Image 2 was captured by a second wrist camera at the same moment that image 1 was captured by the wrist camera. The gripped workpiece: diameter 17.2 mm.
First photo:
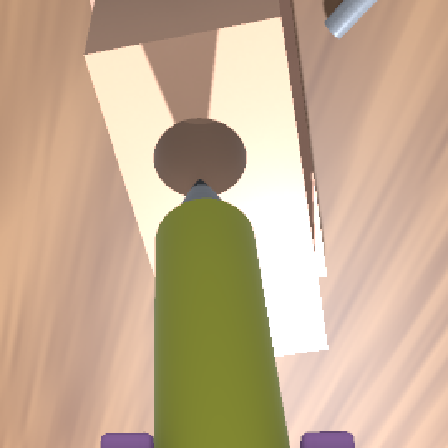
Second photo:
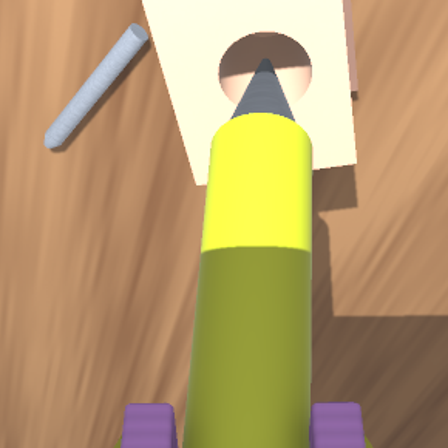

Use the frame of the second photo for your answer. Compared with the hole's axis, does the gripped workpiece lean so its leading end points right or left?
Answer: Right
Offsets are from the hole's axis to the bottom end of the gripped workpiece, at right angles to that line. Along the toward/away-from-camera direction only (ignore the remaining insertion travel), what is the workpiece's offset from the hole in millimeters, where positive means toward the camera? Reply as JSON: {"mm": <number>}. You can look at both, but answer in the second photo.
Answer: {"mm": 4.0}
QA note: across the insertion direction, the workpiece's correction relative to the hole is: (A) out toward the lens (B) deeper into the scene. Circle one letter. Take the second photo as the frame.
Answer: B
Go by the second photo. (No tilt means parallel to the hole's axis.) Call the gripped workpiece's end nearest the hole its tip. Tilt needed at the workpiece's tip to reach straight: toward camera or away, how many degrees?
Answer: Away, 7°
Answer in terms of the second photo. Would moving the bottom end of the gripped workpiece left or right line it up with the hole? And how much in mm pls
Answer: 0.2 mm left
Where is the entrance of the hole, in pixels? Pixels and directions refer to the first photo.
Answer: [200, 159]
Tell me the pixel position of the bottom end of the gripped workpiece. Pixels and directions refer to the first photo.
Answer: [200, 183]
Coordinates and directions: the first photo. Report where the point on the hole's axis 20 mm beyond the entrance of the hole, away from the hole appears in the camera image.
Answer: [199, 224]
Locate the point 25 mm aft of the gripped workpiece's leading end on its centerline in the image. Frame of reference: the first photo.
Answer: [205, 252]
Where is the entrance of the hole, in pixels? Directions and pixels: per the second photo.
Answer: [265, 74]
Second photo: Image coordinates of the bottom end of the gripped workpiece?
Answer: [265, 62]
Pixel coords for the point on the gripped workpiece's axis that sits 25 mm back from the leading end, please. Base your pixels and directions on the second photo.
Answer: [260, 164]
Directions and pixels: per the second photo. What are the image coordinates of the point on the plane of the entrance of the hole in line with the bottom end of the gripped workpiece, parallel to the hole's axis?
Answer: [265, 55]
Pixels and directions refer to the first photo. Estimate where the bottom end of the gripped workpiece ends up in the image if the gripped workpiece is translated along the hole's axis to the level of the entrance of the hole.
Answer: [200, 177]
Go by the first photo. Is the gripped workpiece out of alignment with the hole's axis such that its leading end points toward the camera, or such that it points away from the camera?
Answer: Away
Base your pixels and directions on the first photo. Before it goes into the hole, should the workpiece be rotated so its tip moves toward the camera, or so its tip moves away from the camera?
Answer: It should be rotated so its tip moves toward the camera.
